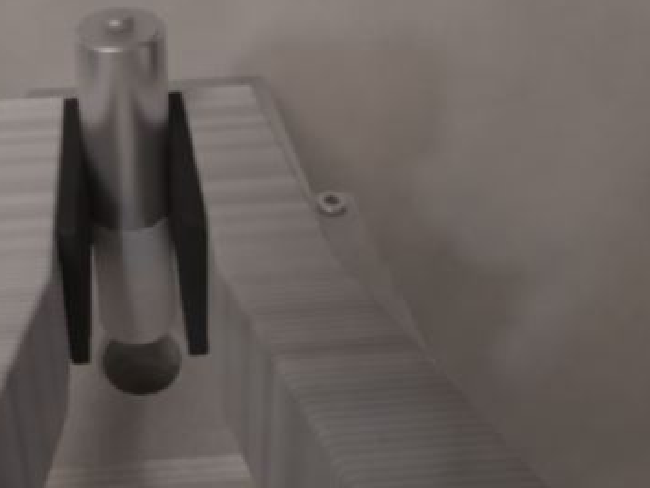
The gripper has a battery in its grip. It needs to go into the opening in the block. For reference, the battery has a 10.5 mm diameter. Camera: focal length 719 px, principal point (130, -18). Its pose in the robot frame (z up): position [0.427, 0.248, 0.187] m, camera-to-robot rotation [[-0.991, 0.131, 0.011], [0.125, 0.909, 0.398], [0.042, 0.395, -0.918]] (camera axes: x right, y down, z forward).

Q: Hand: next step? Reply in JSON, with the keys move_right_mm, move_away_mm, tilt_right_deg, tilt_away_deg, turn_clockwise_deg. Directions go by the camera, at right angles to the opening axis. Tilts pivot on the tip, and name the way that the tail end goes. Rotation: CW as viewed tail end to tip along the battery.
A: {"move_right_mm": 0.2, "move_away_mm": 0.0, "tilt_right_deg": 0, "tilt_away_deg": 0, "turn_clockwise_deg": 0}
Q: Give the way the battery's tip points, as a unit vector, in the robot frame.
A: [0.07, 1.00, 0.00]
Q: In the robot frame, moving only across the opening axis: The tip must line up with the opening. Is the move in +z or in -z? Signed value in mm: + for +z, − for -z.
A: 0
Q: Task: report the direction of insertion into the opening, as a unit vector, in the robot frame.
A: [0.07, 1.00, 0.00]
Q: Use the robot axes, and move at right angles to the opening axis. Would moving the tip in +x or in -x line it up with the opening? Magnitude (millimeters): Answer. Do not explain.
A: 0 mm
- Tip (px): (137, 313)
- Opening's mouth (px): (141, 355)
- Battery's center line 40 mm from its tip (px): (120, 56)
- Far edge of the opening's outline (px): (139, 322)
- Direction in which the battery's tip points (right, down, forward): [0.05, 0.92, 0.40]
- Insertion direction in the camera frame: [0.05, 0.92, 0.40]
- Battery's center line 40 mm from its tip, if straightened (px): (121, 56)
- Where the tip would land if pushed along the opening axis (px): (140, 355)
